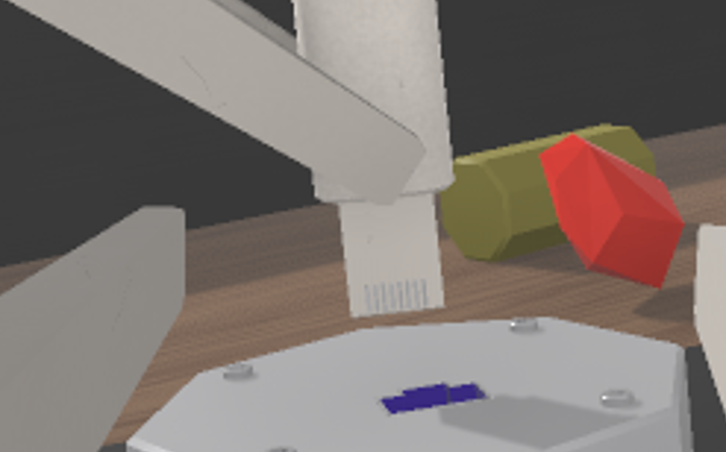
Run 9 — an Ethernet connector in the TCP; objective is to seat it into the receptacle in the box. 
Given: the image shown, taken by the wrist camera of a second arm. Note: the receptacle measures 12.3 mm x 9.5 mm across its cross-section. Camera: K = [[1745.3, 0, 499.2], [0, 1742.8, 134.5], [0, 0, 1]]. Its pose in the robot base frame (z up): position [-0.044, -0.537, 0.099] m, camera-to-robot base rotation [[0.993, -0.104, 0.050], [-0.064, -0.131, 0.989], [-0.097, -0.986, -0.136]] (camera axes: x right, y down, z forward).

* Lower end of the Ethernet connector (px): [397, 307]
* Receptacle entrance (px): [433, 398]
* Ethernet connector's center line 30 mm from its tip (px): [372, 70]
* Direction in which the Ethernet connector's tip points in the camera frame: [0.10, 0.99, 0.14]
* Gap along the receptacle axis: 11 mm
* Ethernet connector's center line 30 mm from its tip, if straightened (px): [372, 70]

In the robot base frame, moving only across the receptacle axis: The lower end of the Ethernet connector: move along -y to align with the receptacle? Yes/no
Yes

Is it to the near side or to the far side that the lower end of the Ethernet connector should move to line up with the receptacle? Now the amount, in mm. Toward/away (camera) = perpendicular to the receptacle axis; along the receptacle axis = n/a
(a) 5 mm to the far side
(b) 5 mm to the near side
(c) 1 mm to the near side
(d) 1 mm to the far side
b

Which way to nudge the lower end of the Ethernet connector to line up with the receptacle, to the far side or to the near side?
Near side

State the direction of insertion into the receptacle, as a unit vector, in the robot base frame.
[0.00, 0.00, -1.00]

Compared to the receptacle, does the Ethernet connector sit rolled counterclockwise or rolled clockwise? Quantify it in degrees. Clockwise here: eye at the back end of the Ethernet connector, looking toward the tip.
Clockwise, 10°

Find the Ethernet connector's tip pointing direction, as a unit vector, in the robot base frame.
[0.00, 0.00, -1.00]
